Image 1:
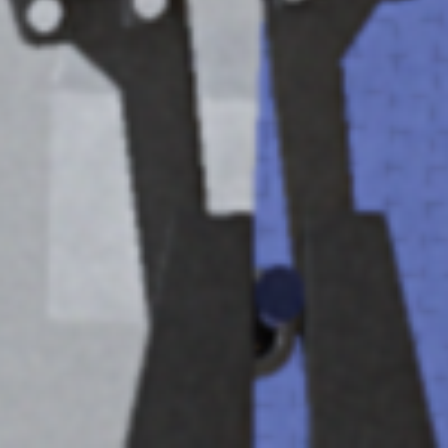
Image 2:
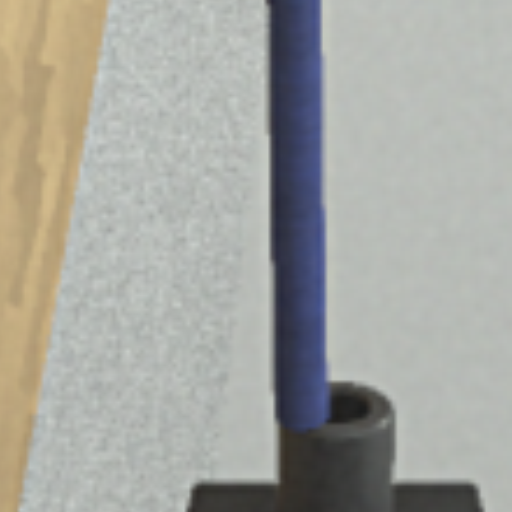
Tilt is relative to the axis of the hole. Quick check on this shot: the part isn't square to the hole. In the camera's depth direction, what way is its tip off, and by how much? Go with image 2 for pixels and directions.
Away from the camera, 5°

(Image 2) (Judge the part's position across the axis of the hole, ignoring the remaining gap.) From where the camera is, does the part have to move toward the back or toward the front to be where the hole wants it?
back

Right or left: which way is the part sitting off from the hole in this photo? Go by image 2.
left
